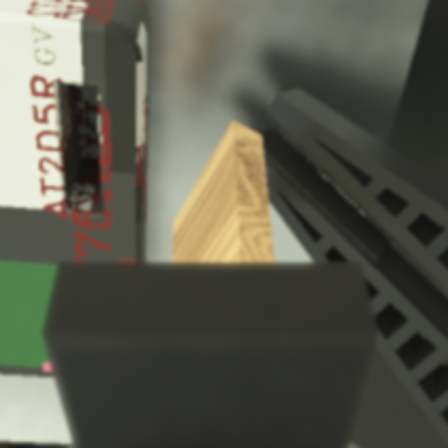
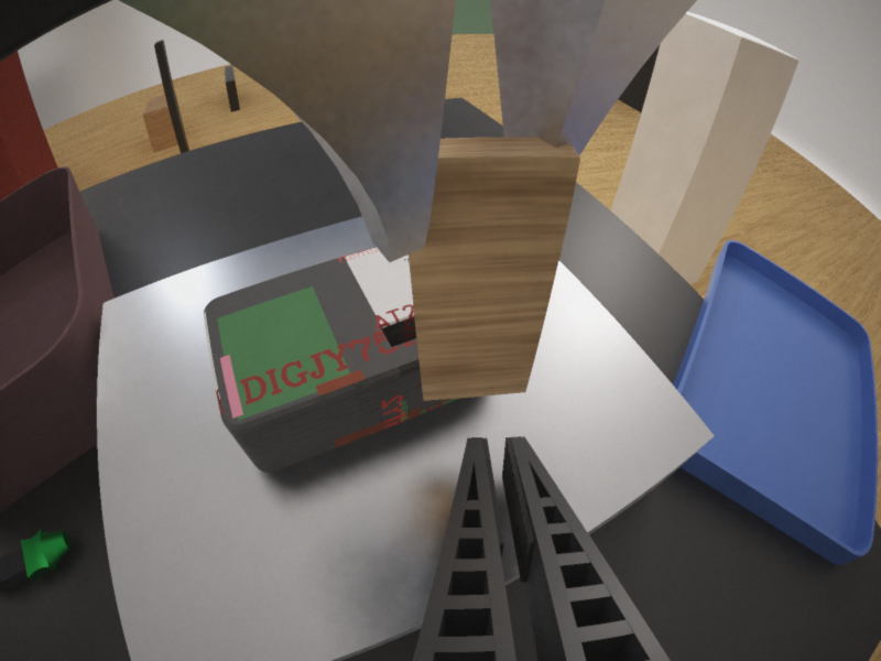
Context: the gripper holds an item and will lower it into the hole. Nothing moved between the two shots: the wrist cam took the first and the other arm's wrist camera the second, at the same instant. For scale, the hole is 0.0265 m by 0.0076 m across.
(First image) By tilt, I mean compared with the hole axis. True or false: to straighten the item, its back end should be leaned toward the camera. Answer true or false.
true
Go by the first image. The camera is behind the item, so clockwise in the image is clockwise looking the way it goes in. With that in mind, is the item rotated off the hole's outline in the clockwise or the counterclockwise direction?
It's rotated off in the clockwise direction.
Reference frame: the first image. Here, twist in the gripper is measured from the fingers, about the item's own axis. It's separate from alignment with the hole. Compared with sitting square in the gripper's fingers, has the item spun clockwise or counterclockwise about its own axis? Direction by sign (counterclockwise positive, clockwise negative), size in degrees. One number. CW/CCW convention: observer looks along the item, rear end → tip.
-28
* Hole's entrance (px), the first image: [80, 154]
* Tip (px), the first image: [215, 180]
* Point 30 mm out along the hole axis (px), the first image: [58, 233]
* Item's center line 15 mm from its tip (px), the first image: [216, 224]
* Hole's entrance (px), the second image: [428, 321]
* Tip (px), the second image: [473, 386]
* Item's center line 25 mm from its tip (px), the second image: [478, 321]
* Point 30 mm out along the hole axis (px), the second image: [432, 238]
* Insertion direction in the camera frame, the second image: [-0.05, 0.65, 0.76]
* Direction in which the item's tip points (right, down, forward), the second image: [0.02, 0.62, 0.78]
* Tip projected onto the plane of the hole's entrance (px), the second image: [471, 395]
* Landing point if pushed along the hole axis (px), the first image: [215, 170]
